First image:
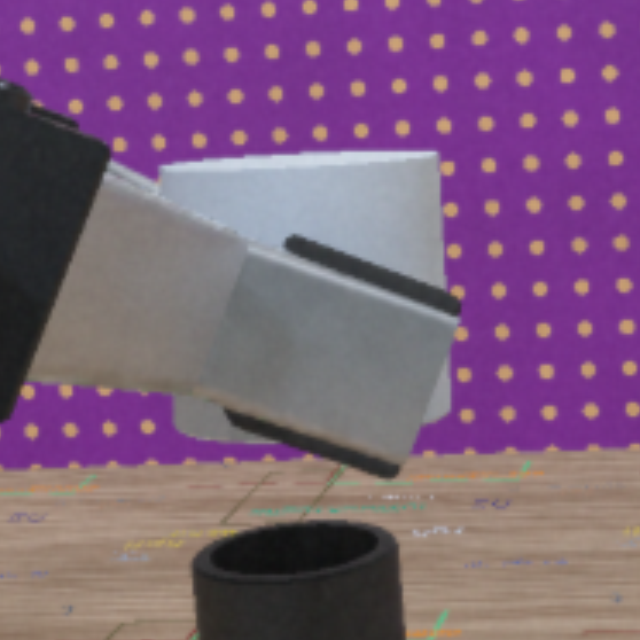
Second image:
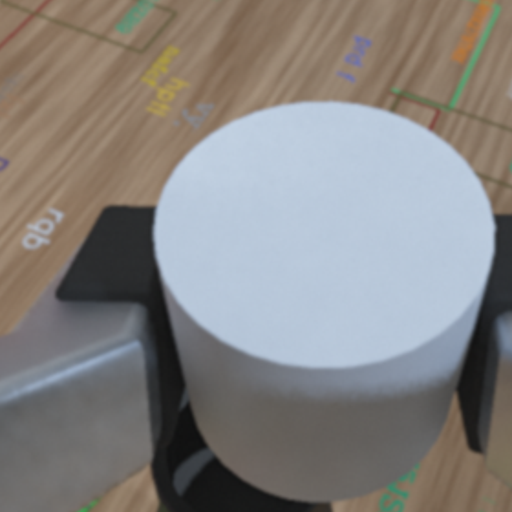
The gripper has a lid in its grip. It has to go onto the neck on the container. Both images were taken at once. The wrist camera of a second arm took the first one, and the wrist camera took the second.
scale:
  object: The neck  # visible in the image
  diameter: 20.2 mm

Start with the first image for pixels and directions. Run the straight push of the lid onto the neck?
Not yet. Swing the lid's tail end 3° toward the viewer, pivoting on its lower end. Move the lid 2.9 mm to the left and 7.3 mm away from the viewer. Then guide it straight on.

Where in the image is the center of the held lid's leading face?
(313, 417)

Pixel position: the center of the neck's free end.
(294, 548)

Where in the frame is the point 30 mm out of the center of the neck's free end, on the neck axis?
(266, 244)

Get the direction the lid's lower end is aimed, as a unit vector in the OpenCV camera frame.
[0.05, 1.00, 0.08]

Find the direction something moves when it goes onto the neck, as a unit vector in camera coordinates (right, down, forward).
[0.07, 0.99, 0.14]

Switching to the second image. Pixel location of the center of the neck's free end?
(243, 446)

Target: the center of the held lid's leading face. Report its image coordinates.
(321, 372)

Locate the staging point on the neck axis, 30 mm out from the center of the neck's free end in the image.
(239, 305)

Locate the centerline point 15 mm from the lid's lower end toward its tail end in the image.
(323, 285)

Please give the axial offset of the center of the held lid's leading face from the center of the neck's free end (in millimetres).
14.5

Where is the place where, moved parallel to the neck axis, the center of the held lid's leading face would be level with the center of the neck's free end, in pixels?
(313, 431)

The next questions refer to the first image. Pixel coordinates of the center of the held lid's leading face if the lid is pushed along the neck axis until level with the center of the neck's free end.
(327, 567)

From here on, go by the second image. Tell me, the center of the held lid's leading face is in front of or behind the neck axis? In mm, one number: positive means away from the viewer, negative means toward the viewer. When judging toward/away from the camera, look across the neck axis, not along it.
+2.1
